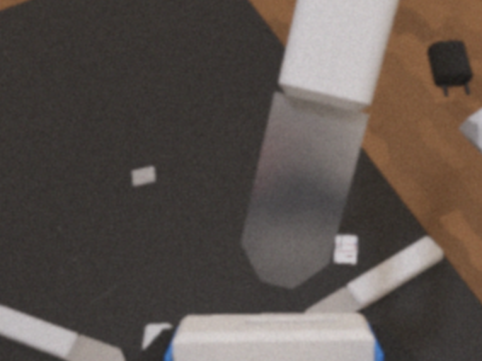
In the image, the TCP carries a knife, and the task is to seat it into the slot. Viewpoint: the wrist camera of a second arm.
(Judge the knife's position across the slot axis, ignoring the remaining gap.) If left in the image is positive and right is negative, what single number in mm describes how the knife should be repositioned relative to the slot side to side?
-3.4 mm
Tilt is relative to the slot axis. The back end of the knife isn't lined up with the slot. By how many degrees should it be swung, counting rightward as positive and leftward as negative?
-14°
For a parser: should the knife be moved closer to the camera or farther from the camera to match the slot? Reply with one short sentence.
It should be moved farther from the camera.
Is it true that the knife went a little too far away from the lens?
No
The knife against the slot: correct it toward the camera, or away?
away
